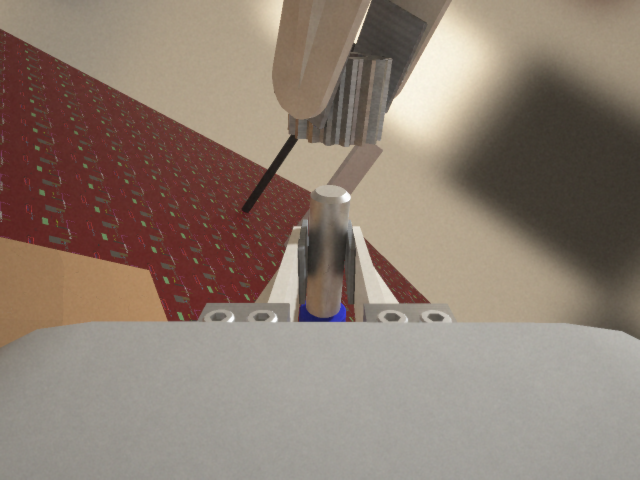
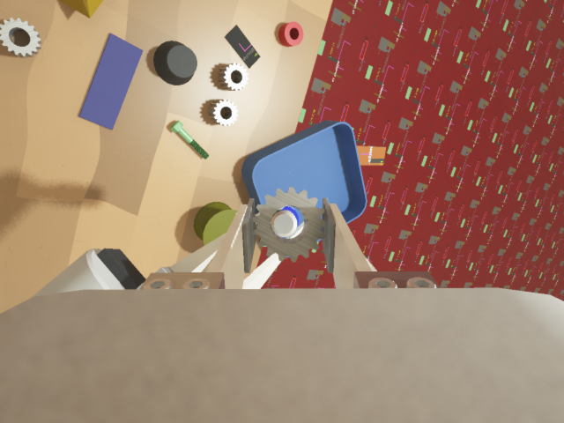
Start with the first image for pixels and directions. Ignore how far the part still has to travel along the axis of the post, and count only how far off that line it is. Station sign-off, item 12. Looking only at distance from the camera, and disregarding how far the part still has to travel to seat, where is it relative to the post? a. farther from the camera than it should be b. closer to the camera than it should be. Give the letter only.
a
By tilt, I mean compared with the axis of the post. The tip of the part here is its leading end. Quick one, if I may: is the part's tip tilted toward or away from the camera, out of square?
Toward
